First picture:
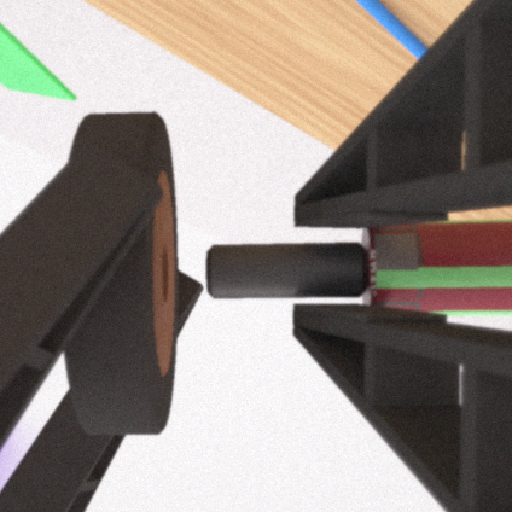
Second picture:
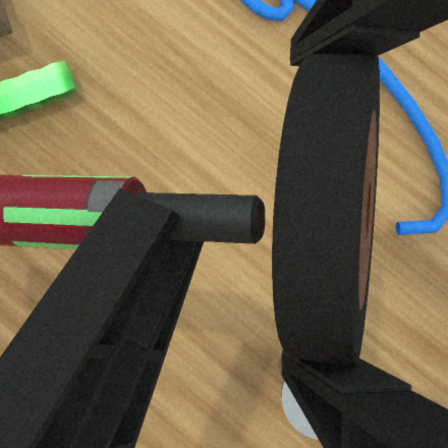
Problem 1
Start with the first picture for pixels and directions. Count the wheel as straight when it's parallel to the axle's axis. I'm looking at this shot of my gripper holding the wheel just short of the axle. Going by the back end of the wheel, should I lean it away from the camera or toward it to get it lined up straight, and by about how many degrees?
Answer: Away from the camera, 2°
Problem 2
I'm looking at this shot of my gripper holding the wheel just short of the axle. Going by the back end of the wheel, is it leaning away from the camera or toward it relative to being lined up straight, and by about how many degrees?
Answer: Toward the camera, 2°
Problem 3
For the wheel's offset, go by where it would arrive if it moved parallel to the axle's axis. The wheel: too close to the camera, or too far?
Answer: Too far
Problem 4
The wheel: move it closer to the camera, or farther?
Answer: Closer
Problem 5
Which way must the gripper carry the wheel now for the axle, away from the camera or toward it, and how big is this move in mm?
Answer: Toward the camera, 3 mm.
